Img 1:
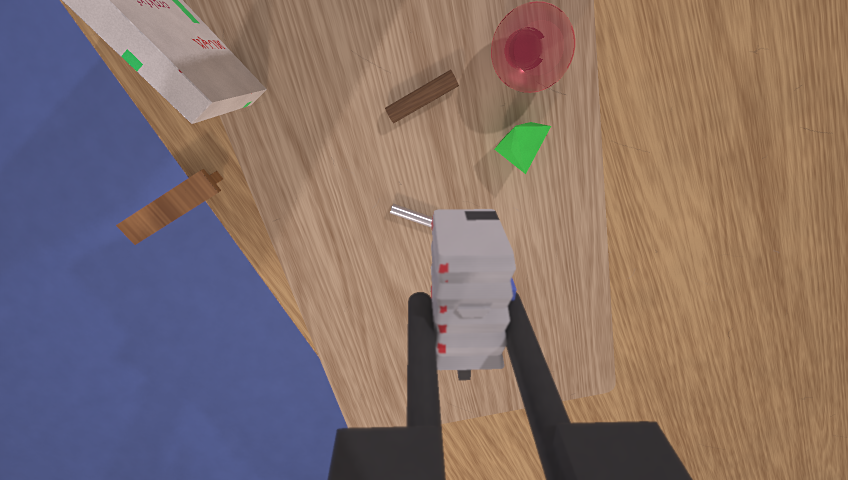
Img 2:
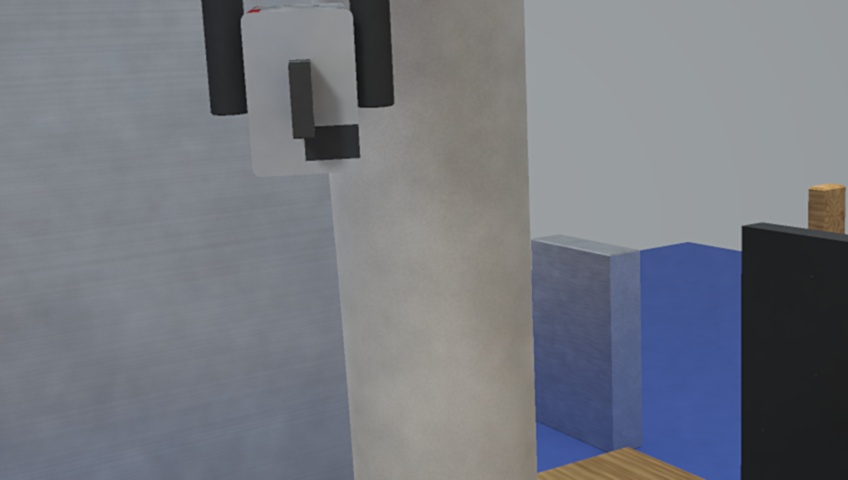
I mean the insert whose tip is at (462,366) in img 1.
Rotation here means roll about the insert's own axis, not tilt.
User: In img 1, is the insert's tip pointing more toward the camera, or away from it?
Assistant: away
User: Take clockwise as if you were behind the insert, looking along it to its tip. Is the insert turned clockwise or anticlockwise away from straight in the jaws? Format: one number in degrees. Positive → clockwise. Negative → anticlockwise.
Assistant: 0
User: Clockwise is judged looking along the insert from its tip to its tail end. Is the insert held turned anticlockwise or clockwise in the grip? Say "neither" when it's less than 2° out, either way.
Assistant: neither
